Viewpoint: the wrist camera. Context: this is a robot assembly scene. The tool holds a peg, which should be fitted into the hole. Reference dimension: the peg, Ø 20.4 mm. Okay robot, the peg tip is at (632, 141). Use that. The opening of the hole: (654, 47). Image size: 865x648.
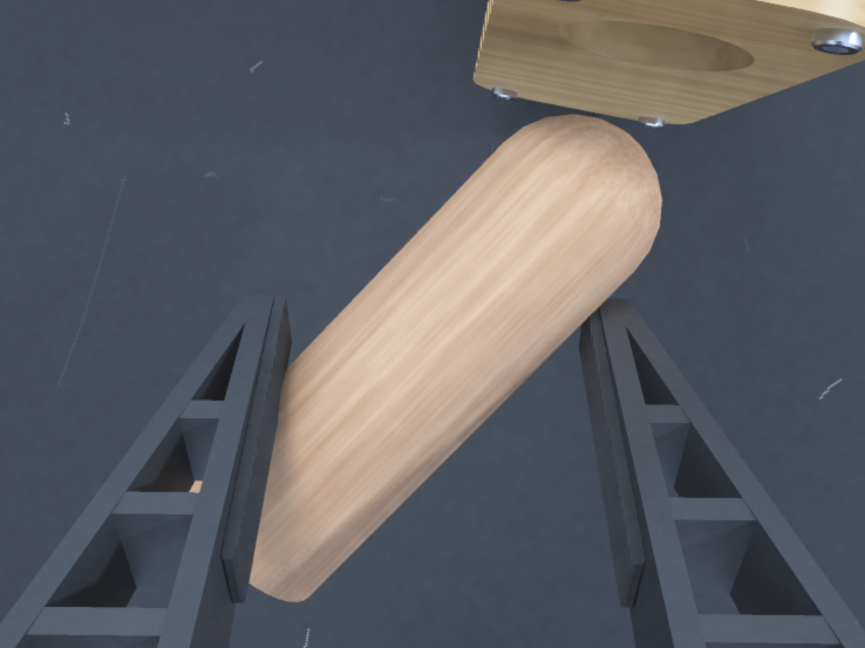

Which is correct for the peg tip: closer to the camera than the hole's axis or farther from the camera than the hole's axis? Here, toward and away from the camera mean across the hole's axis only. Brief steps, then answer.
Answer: Tip at (632, 141), hole at (654, 47)
Gap along the axis ≈ 10.0 mm
Pushed straight in, it lands at (651, 50)
Its miss has a component of 2.9 px farther from the camera
Scale that way ≈ 1.93 px/mm
Offset = 2.9 / 1.93 = 1.5 mm
Final answer: Farther

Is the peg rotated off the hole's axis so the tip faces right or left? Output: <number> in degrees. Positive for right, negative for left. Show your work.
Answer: Tip at (632, 141)
50 mm back along its center line: (324, 456)
If it were straight, that would be at (541, 570)
The difference has a component of 231.1 px left
At about 8.54 px/mm, that's 231.1 / 8.54 = 27.1 mm
Its back end leans asin(27.1 / 50) = 33° that way, so its tip points right
Final answer: 33

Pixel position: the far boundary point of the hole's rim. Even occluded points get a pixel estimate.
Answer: (650, 65)

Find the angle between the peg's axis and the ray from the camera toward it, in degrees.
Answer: 81°

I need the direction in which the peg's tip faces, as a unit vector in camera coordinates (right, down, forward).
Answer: [0.69, -0.71, -0.11]

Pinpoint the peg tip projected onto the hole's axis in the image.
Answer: (634, 140)

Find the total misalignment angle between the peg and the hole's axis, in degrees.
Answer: 33°
